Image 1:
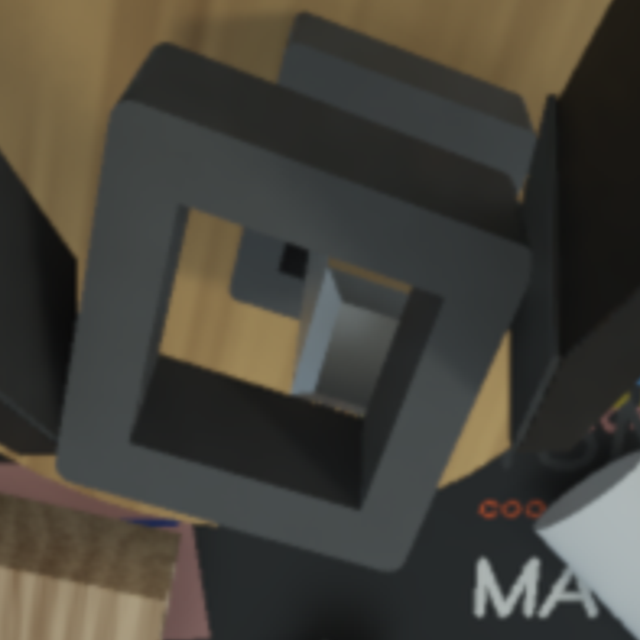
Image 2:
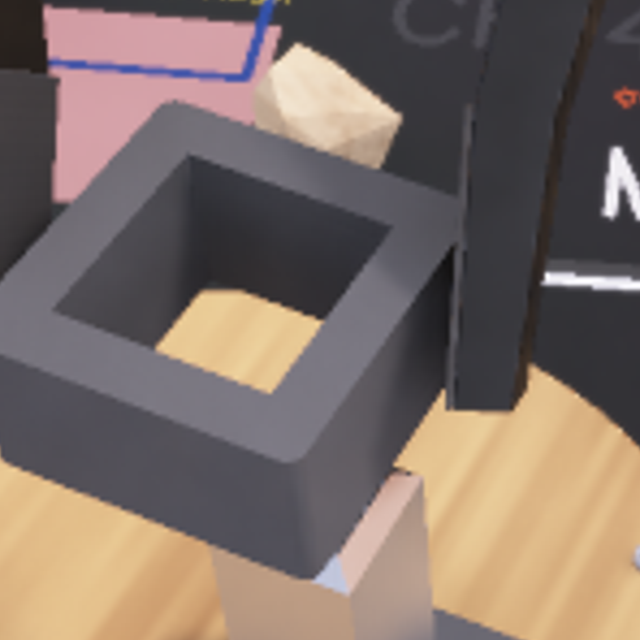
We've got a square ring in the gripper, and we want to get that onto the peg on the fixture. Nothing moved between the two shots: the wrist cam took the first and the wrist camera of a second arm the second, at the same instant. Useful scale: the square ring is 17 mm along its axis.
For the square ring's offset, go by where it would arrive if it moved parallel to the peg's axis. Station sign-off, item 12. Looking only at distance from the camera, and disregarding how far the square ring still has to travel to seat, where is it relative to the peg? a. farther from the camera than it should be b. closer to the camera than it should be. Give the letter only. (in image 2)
a

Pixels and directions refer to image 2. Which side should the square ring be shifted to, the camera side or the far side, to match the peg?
The camera side, 10.4 mm.

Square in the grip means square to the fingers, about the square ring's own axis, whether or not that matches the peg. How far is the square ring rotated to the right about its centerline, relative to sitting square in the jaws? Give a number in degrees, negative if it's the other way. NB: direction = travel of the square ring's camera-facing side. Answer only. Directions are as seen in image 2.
-20

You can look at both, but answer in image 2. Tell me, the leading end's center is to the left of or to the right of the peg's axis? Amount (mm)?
4.3 mm left

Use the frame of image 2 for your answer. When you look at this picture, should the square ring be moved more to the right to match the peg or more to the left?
right

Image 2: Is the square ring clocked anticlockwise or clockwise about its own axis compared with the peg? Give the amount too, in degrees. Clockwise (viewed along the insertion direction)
1 degree clockwise

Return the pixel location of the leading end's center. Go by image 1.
(292, 288)

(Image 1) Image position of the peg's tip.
(374, 363)

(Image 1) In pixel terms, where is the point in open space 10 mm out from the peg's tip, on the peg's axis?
(374, 413)

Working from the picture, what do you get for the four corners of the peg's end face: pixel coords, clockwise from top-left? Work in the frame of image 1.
(341, 301), (438, 333), (405, 420), (313, 392)

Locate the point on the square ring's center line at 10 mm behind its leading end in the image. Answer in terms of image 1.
(284, 337)

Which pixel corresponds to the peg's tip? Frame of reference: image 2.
(315, 495)

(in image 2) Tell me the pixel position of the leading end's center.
(248, 392)

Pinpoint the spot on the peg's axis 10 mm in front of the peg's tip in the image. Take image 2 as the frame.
(305, 425)

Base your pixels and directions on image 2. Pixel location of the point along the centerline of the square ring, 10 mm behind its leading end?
(235, 319)

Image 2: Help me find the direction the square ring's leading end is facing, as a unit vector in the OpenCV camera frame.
[-0.08, 0.67, 0.74]

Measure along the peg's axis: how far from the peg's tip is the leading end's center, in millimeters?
2.8 mm

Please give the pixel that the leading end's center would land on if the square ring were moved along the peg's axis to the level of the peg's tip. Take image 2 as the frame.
(251, 411)

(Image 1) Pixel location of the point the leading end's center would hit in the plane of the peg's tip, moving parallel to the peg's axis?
(294, 276)
